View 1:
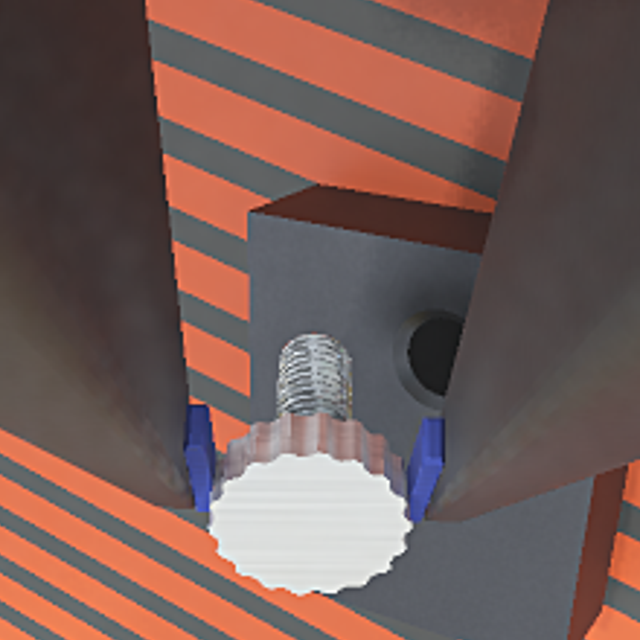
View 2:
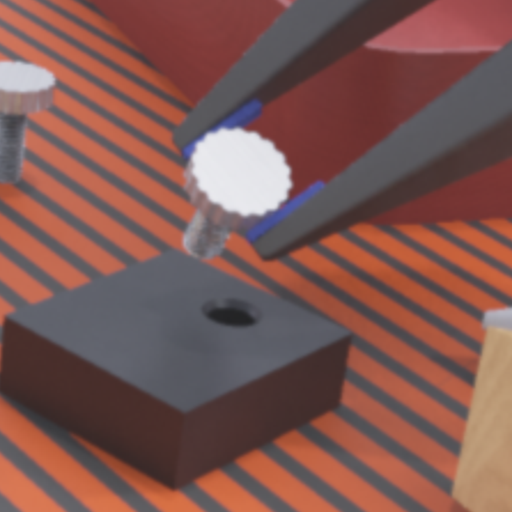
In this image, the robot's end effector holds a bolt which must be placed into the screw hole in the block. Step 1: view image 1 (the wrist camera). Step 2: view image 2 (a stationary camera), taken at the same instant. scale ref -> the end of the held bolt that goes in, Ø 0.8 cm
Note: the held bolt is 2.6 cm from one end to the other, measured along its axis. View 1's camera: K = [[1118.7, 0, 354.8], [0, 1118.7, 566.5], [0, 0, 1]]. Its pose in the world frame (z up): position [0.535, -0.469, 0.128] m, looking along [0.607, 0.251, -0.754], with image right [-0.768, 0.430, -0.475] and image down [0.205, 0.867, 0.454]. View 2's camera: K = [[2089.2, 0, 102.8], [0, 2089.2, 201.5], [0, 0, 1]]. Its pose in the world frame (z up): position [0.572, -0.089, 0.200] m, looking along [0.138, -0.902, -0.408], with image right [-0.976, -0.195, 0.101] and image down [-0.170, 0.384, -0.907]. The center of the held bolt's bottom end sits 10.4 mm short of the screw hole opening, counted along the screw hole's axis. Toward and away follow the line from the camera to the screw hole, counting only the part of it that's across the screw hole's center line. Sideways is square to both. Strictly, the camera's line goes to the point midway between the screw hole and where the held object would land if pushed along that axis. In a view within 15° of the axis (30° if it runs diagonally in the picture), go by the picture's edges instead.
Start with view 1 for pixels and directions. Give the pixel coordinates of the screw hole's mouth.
[439, 361]
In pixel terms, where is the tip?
[315, 361]
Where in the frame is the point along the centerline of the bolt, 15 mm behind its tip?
[312, 451]
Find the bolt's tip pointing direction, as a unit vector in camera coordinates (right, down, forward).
[0.00, -0.74, 0.68]
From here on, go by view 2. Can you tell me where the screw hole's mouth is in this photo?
[232, 312]
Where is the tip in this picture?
[201, 243]
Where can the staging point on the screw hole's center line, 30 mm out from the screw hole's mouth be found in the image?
[252, 171]
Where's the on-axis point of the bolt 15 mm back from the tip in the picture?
[224, 202]
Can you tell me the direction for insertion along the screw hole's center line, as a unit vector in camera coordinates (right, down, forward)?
[-0.10, 0.91, 0.41]
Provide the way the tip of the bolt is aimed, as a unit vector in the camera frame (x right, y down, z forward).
[-0.25, 0.54, 0.81]
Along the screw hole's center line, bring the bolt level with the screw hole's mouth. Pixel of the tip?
[195, 290]
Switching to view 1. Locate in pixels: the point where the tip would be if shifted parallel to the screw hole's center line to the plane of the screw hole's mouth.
[359, 333]
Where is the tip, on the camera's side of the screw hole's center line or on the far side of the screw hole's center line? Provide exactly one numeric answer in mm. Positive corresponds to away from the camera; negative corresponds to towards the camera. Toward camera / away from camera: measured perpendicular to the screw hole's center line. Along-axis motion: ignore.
7.0
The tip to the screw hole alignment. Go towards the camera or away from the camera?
towards
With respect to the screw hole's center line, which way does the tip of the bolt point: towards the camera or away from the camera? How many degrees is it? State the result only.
11.6° away
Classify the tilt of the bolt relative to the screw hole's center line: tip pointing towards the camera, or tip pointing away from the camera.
away
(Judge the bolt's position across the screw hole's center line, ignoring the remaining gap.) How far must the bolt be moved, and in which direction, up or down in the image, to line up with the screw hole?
7.9 mm down
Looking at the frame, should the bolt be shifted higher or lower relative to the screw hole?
Lower
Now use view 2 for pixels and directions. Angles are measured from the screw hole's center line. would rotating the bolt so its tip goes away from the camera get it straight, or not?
no
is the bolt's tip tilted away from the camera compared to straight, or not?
yes
